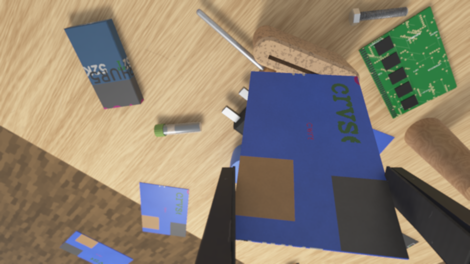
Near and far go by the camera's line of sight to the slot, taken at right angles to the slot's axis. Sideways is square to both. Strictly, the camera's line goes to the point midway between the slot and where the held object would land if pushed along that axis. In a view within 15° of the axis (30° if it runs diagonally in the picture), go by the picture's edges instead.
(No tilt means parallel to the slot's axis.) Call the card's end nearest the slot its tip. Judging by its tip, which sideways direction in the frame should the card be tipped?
Left
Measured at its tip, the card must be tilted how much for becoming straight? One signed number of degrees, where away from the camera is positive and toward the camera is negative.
+13°
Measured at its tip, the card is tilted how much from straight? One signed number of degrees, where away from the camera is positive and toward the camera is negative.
-13°
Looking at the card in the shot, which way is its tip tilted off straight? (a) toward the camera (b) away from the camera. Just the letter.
a
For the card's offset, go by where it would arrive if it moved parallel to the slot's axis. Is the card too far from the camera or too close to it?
Too close to the camera, by 13.8 mm.
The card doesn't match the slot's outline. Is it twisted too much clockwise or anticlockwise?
anticlockwise
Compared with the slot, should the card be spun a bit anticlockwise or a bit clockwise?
clockwise
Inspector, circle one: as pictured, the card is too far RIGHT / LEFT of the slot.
Left
